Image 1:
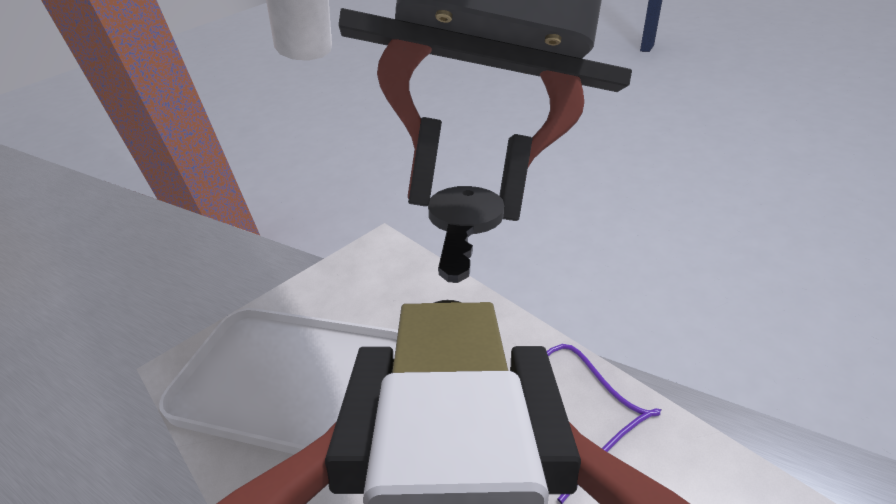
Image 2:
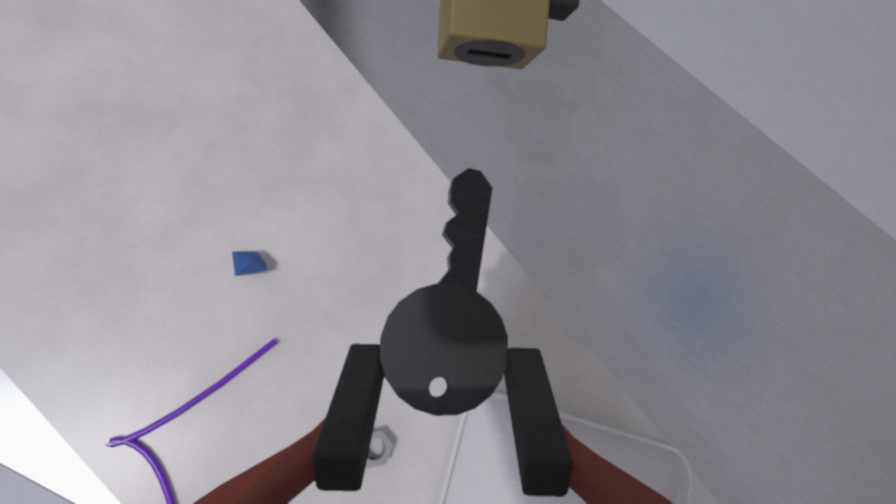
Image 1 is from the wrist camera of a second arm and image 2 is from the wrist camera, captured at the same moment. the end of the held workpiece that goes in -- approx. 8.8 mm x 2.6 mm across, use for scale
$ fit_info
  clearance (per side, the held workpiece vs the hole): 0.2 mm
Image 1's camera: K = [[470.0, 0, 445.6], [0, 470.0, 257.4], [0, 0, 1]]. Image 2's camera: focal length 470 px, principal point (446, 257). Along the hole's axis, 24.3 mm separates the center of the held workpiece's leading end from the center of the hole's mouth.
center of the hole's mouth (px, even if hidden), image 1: (447, 329)
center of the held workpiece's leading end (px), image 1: (452, 279)
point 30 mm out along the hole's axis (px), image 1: (445, 270)
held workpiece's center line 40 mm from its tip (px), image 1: (466, 203)
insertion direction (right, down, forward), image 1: [0.02, 0.41, -0.91]
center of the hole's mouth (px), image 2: (489, 54)
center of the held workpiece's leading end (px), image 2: (472, 171)
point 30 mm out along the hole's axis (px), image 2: (480, 199)
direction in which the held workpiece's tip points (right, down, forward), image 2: [0.16, -0.97, 0.18]
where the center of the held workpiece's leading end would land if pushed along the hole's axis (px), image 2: (480, 52)
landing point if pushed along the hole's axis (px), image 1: (456, 328)

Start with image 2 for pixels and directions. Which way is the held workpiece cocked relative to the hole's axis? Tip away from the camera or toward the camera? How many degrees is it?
away, 15°

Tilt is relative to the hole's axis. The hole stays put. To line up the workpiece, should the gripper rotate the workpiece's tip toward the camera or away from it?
Rotate the tip 15° toward the camera.

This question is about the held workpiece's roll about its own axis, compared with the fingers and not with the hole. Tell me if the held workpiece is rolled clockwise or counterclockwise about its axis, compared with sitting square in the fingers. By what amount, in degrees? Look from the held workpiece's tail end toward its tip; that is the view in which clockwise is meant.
clockwise, 12°

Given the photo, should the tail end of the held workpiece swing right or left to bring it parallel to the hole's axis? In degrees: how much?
right, 5°

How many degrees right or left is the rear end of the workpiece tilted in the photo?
5° left.

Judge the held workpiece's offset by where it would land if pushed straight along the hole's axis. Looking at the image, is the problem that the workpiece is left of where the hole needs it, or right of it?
It's left of it.

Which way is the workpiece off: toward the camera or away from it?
Toward the camera, 0.7 mm.

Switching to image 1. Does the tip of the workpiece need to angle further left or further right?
Further right

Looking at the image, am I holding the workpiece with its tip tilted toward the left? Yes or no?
Yes

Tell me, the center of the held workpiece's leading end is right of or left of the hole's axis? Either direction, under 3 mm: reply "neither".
neither

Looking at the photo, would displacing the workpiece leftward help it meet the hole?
Yes
